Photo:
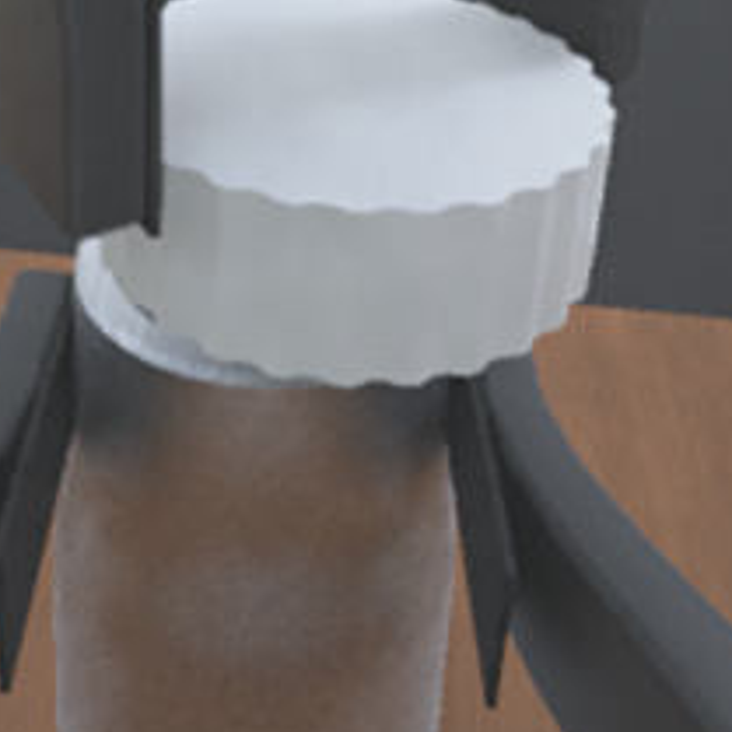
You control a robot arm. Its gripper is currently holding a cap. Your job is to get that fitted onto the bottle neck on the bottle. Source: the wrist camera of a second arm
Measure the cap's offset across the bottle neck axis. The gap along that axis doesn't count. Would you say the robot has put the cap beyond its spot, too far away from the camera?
No

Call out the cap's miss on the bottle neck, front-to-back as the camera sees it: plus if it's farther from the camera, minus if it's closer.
-11 mm

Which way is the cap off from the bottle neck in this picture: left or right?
right
